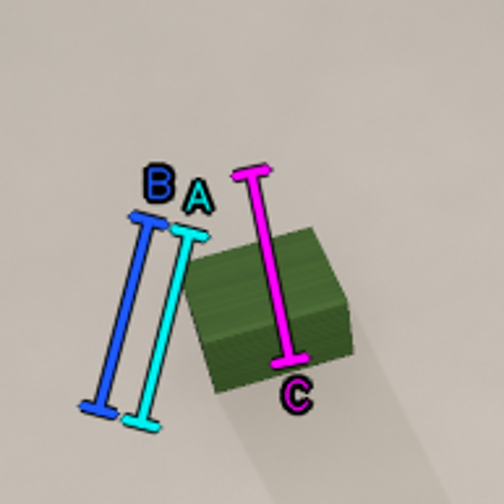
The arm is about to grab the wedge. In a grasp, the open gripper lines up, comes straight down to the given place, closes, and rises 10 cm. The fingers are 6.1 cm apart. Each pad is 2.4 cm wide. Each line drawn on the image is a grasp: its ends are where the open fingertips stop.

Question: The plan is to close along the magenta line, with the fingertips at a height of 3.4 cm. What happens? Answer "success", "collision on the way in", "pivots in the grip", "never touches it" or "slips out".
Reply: never touches it
